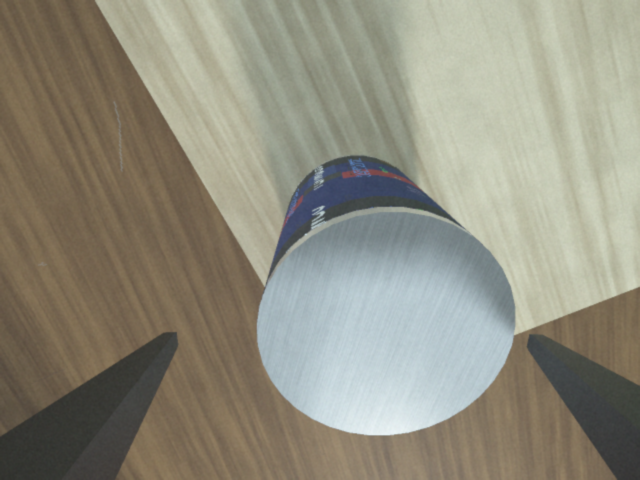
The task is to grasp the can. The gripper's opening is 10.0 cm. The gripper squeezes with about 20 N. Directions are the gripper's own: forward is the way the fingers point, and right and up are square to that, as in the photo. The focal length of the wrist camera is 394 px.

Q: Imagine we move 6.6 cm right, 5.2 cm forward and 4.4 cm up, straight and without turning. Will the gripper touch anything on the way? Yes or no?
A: Yes
